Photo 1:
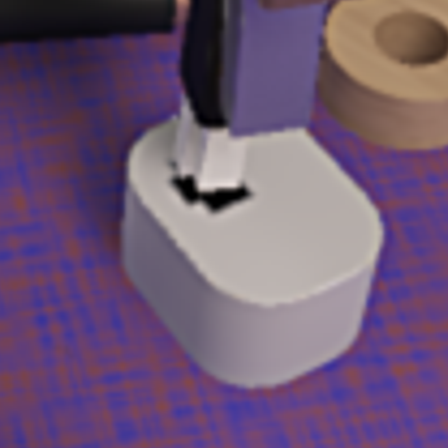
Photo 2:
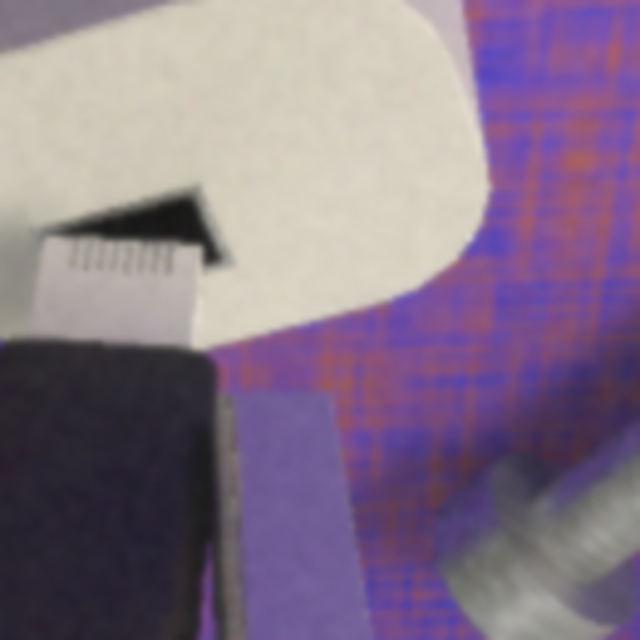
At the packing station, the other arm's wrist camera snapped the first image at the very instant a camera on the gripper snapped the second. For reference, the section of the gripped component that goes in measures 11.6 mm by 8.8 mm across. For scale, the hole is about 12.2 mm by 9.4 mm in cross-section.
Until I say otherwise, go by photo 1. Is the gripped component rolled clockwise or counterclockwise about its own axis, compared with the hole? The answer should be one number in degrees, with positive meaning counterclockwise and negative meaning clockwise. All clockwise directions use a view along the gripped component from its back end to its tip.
-21
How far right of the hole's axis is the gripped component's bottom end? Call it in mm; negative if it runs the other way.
-0.4
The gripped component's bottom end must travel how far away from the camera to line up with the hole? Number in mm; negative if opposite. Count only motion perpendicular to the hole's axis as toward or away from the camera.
-0.6
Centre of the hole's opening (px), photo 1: (210, 178)
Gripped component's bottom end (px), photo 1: (209, 164)
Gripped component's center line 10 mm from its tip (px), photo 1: (218, 119)
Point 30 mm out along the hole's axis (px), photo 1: (227, 50)
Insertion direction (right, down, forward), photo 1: [0.03, 0.67, 0.74]
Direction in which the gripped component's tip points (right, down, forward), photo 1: [-0.03, 0.73, 0.69]
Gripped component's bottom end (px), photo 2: (123, 275)
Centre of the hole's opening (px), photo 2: (132, 248)
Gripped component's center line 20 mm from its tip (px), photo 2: (98, 450)
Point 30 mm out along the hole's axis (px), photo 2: (128, 543)
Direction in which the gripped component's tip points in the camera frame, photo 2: [0.10, -0.63, 0.77]
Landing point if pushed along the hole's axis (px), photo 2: (123, 250)
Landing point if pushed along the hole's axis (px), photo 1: (208, 175)
